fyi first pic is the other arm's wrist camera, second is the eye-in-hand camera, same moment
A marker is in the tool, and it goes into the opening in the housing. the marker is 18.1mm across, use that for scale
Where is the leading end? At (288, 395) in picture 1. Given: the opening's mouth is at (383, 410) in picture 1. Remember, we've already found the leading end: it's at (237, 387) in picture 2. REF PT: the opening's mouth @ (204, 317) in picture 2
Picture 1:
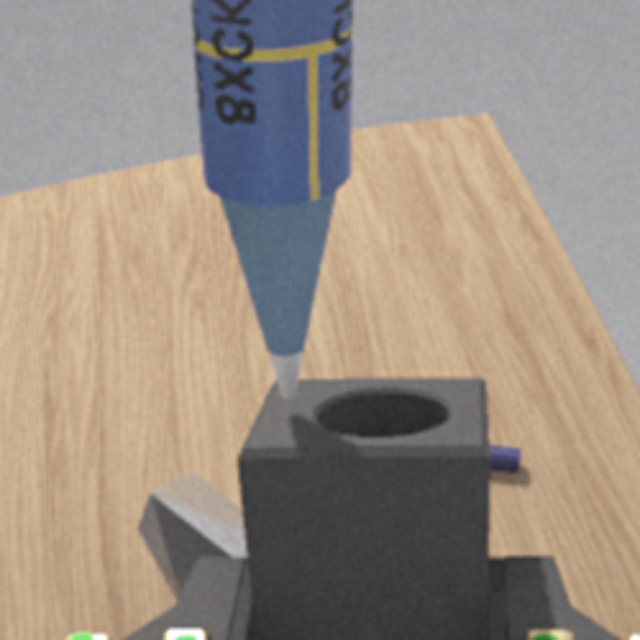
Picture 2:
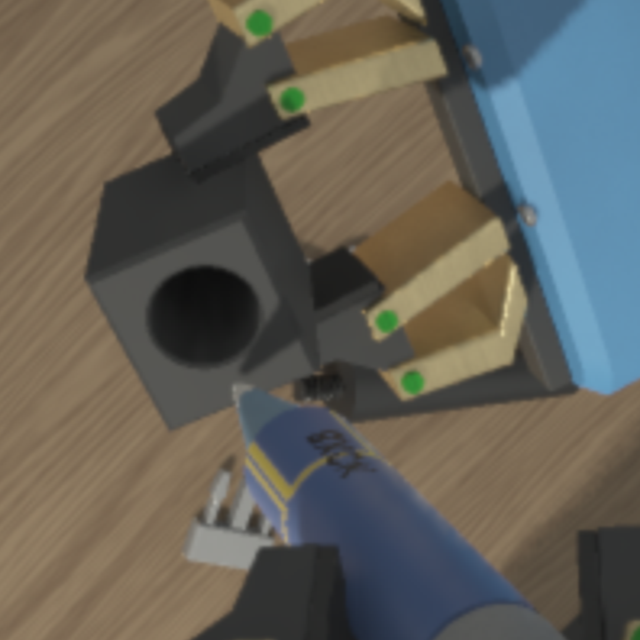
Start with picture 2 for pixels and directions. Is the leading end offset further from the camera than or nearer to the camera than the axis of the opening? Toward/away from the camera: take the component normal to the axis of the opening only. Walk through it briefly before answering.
Picture 2: leading end at (237, 387), opening at (204, 317)
Picture 1: leading end at (288, 395), opening at (383, 410)
Let g be the gap along the axis, d the offset away from picture 2's camera, and s the offset to the right in picture 2
s ≈ 5.7 mm
In picture 2 it looks 11.8 mm out along the axis: 0.47 g + 0.88 d - 0.02 s = 11.8
In picture 1 it looks 2.8 mm out along the axis: 0.93 g + 0.17 d - 0.31 s = 2.8
Solving: g = 2.7 mm, d = 12.1 mm
So: further
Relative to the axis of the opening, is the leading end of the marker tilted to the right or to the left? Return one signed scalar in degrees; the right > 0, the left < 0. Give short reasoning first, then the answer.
Leading end at (237, 387)
50 mm back along its center line: (336, 502)
If it were straight, that would be at (243, 569)
The difference has a component of 92.5 px to the right
At about 7.11 px/mm, that's 92.5 / 7.11 = 13.0 mm
Its tail end leans asin(13.0 / 50) = 15° that way, so its leading end points to the left
So: -15
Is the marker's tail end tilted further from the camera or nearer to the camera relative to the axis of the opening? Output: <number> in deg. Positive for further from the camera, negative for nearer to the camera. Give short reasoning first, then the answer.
Leading end at (237, 387)
50 mm back along its center line: (336, 502)
If it were straight, that would be at (243, 569)
The difference has a component of 53.9 px nearer to the camera
At about 5.72 px/mm, that's 53.9 / 5.72 = 9.4 mm
Its tail end leans asin(9.4 / 50) = 11° that way, so its leading end points further from the camera
So: -11
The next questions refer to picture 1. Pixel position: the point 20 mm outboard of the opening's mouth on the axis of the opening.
(378, 273)
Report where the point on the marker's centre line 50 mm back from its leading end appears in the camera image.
(273, 61)
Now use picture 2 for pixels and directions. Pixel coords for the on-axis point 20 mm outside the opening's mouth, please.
(203, 377)
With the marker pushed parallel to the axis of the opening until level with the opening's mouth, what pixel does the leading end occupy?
(237, 379)
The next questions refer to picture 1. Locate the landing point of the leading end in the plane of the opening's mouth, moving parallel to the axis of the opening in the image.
(289, 413)
